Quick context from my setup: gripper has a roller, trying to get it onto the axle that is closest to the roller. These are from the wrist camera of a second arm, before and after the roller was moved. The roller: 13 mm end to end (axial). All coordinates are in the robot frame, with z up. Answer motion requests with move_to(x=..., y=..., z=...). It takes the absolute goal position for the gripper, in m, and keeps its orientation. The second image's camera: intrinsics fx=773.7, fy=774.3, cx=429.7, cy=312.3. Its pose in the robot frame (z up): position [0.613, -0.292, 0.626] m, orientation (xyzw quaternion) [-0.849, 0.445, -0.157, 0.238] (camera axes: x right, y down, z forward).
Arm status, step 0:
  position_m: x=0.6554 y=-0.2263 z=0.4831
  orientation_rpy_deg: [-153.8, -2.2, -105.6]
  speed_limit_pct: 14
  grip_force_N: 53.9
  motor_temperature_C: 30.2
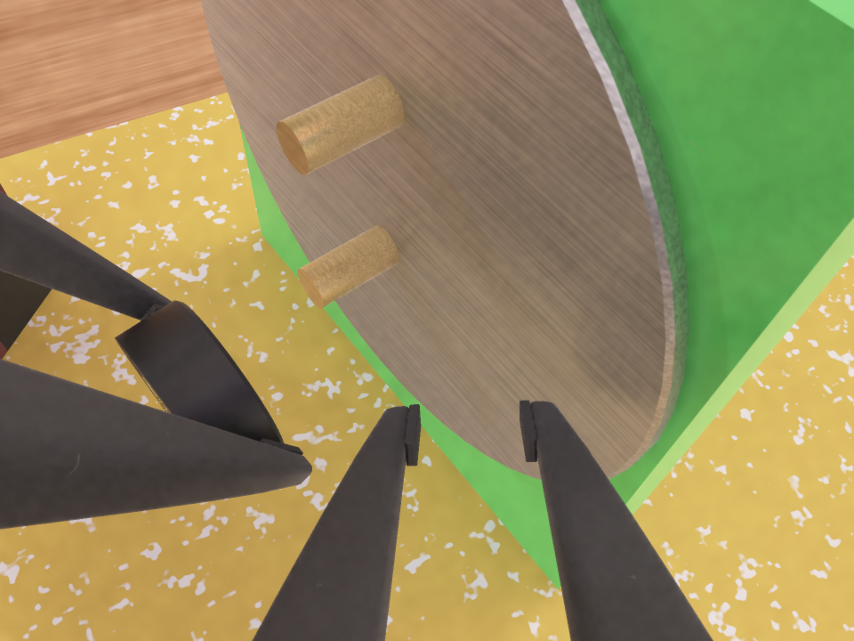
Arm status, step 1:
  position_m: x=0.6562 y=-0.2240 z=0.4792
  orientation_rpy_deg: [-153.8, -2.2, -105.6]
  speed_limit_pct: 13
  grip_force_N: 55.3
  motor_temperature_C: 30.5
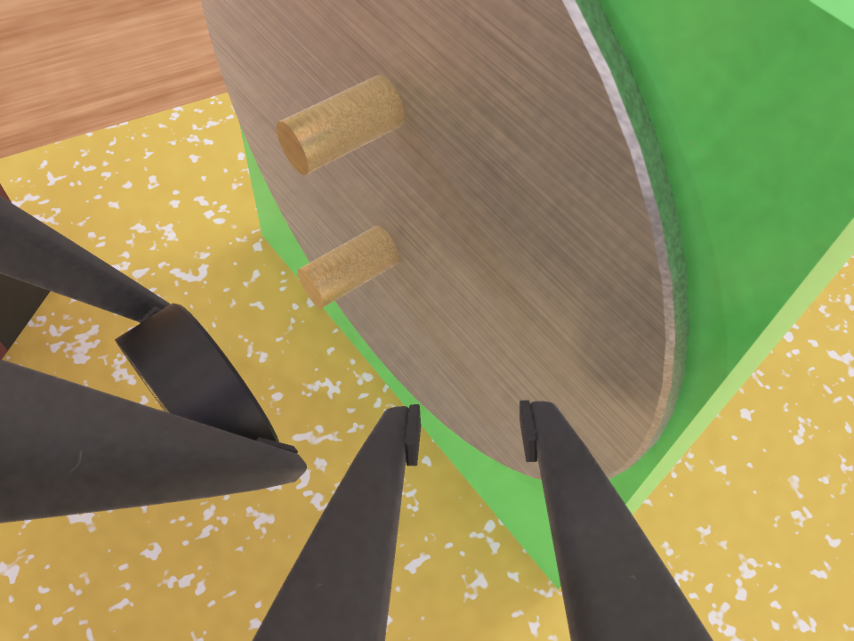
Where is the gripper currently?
x=0.6562 y=-0.2240 z=0.4792
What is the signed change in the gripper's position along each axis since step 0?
x=0.0008 y=0.0023 z=-0.0039
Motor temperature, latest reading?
30.5 C
